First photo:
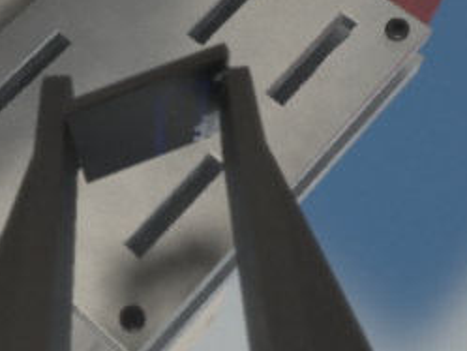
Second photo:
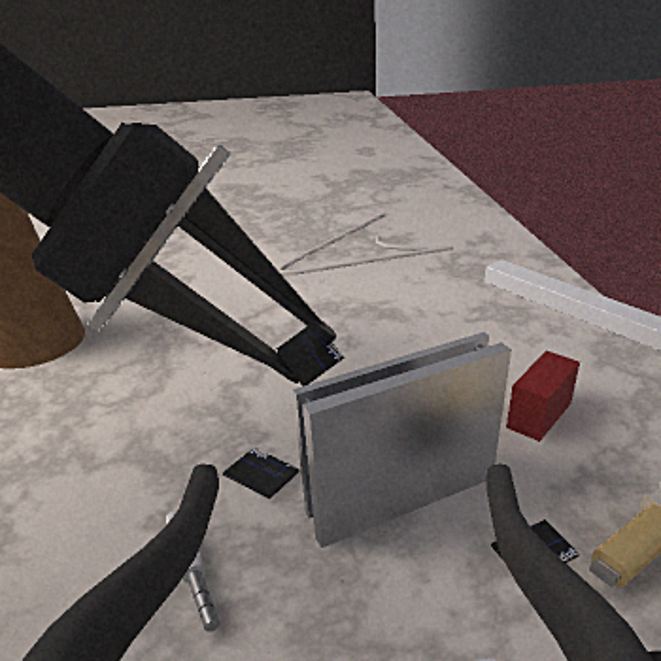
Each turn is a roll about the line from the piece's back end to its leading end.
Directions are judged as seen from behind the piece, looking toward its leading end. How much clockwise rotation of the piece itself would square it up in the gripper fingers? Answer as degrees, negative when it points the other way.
19
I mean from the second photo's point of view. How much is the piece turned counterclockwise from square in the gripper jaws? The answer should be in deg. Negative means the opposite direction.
-19
